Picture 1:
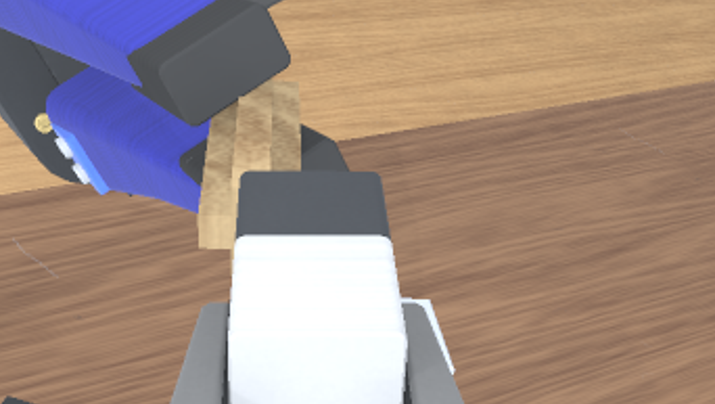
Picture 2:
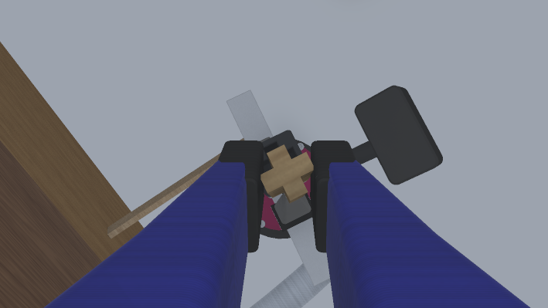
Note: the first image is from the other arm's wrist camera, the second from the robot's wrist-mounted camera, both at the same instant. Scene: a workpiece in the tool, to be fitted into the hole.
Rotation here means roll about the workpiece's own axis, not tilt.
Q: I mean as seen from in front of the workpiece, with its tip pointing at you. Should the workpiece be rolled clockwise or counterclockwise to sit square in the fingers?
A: counterclockwise
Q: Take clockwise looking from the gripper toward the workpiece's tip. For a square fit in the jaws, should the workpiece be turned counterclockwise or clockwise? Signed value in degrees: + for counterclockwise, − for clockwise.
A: -27
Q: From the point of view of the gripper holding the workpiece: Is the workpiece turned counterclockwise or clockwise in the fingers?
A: counterclockwise
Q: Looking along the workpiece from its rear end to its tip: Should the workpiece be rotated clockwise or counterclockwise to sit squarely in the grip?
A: clockwise
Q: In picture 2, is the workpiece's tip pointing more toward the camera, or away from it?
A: away
